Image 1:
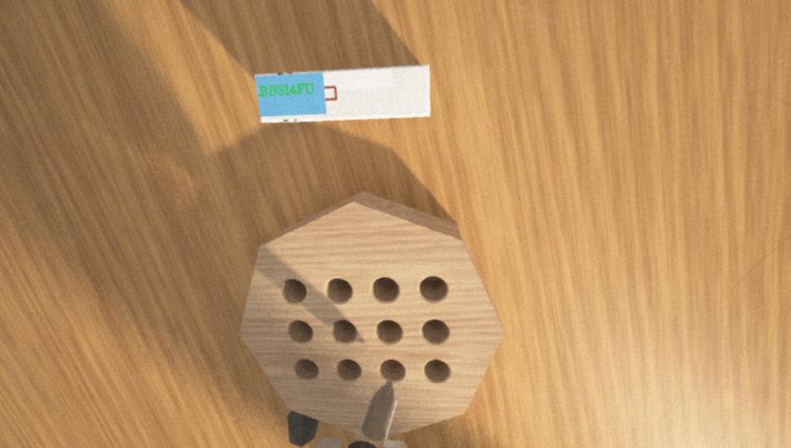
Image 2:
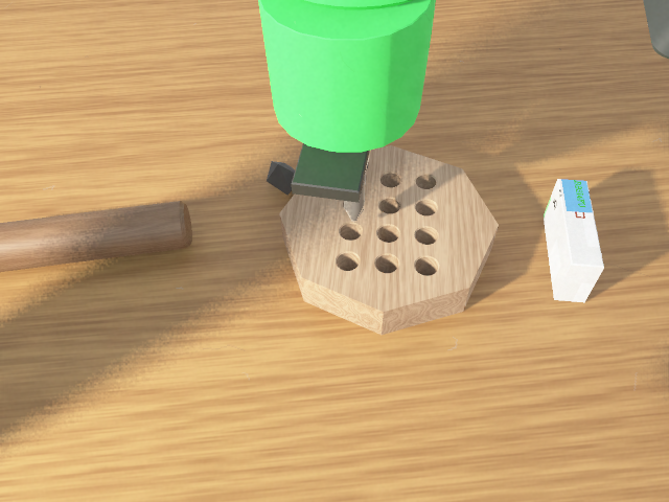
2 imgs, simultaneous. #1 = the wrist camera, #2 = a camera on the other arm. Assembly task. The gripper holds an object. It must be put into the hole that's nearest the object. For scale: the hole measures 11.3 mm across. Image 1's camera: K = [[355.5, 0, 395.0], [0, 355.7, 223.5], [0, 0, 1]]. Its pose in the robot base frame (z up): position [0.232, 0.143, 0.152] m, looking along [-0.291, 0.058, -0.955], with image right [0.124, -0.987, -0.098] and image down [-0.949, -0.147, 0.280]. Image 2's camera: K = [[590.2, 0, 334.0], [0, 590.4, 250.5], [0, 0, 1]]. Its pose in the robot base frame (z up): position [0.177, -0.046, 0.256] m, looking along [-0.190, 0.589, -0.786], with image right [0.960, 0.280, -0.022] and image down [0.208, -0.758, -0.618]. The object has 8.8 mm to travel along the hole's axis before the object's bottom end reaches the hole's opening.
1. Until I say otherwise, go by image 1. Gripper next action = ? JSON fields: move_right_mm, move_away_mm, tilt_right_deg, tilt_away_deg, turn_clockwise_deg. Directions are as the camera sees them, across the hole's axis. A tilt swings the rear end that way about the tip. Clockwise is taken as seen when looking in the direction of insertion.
{"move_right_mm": 0.0, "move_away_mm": 1.8, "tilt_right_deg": 7, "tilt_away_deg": -2, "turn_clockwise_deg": 0}
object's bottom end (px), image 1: [390, 381]
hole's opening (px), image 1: [391, 371]
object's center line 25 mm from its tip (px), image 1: [373, 432]
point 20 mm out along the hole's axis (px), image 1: [386, 406]
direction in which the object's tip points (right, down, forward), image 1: [0.22, -0.29, 0.93]
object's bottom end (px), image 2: [354, 220]
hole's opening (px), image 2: [350, 231]
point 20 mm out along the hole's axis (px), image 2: [350, 204]
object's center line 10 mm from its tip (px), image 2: [354, 205]
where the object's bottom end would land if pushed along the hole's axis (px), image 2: [354, 231]
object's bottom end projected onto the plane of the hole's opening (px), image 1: [392, 367]
